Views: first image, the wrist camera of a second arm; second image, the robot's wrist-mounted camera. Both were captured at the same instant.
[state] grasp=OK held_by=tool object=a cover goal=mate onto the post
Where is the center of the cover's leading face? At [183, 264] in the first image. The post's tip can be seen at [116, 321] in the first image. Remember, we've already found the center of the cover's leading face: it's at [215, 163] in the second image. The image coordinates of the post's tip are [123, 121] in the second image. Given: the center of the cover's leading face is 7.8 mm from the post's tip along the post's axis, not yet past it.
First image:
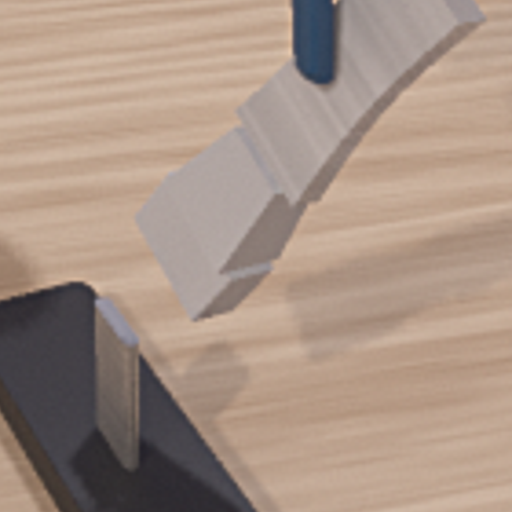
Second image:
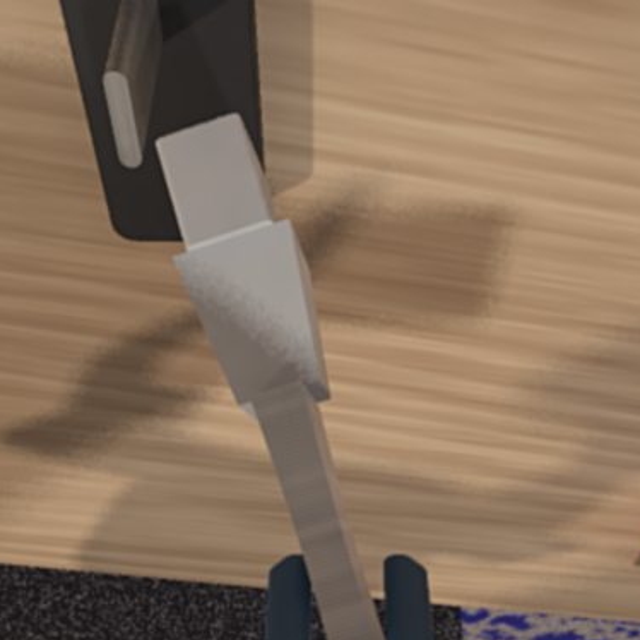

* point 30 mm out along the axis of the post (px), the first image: [114, 163]
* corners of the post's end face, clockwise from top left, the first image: [92, 300], [108, 296], [142, 342], [126, 346]
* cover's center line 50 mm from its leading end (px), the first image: [349, 71]
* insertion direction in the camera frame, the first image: [-0.03, 0.79, 0.61]
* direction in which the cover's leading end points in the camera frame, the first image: [-0.47, 0.51, 0.72]
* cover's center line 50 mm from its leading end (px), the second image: [338, 574]
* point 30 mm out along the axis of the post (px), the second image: [87, 299]
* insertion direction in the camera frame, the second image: [0.00, -0.81, 0.59]
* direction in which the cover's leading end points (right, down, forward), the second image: [-0.29, -0.95, 0.16]
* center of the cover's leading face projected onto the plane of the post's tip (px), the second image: [220, 122]
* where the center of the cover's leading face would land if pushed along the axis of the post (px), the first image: [182, 302]
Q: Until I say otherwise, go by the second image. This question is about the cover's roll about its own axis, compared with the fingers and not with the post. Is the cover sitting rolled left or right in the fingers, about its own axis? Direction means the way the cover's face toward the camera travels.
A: left
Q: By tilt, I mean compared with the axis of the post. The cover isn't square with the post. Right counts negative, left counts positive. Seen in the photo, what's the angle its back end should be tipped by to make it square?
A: 23°
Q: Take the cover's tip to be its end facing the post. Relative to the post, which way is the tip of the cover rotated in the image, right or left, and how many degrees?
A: Left, 23 degrees
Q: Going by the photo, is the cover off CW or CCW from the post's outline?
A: It's off 10° CCW.
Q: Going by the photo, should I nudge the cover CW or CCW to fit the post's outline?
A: Nudge it 10° CW.
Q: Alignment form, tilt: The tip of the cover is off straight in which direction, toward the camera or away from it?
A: The tip is off straight by 22° toward the camera.
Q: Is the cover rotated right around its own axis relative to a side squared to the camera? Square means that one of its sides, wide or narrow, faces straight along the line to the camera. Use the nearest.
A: no
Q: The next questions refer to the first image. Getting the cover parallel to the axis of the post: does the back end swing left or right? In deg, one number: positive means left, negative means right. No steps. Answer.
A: 26
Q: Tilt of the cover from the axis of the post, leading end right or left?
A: left
